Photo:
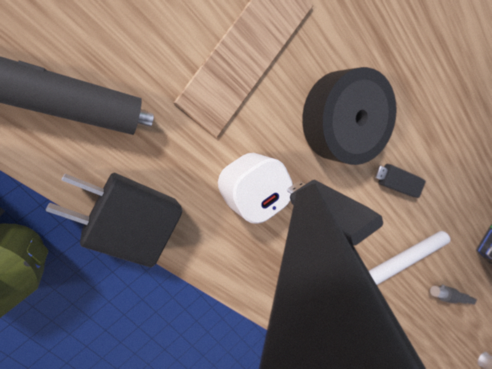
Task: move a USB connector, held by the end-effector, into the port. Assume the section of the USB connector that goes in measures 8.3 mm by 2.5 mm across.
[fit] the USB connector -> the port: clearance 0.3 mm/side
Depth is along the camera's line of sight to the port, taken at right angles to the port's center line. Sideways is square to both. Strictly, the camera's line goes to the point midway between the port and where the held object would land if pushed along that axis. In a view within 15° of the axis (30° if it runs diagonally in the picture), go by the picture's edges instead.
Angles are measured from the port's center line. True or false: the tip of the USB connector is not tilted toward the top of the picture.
False

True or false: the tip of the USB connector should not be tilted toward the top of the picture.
True

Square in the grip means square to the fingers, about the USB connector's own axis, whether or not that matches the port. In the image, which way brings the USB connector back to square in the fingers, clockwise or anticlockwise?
anticlockwise

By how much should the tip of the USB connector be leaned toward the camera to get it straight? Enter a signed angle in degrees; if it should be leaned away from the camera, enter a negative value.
-3.1°

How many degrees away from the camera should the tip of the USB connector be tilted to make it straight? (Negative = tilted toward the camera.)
3.1°

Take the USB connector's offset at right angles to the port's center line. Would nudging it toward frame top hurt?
Yes

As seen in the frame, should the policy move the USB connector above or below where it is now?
Below

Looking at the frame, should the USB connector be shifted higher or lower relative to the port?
Lower

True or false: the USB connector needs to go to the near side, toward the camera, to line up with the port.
True
